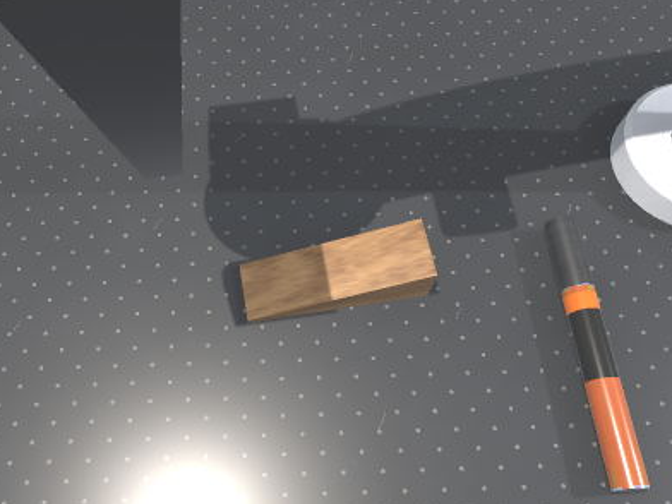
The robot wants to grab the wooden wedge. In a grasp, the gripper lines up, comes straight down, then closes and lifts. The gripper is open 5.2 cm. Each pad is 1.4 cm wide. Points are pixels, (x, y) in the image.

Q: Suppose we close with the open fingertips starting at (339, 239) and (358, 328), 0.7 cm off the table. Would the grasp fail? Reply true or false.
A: false
